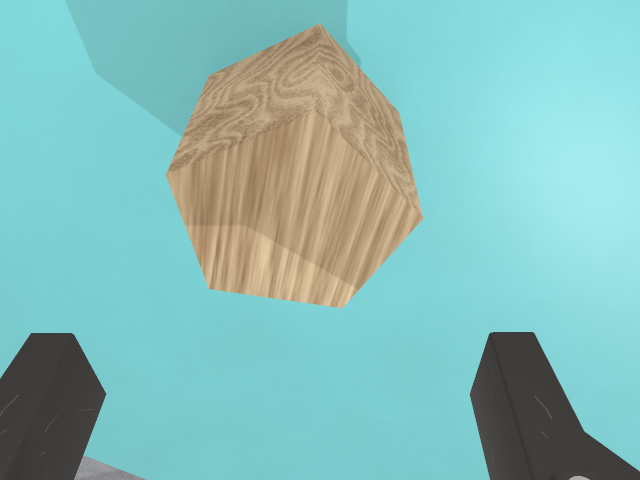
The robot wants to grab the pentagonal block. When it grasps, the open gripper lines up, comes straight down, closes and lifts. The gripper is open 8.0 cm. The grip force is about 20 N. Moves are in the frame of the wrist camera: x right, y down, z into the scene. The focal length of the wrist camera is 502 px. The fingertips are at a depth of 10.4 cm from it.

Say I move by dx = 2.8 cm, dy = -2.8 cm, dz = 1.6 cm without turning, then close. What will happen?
A finger hits the pentagonal block on the way in.

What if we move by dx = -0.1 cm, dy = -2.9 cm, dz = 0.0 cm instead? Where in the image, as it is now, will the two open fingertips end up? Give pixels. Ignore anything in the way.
[88, 226] and [475, 224]

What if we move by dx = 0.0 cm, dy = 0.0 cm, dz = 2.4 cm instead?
[134, 342] and [448, 342]

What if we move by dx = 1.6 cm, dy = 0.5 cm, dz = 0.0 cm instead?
[169, 391] and [557, 392]
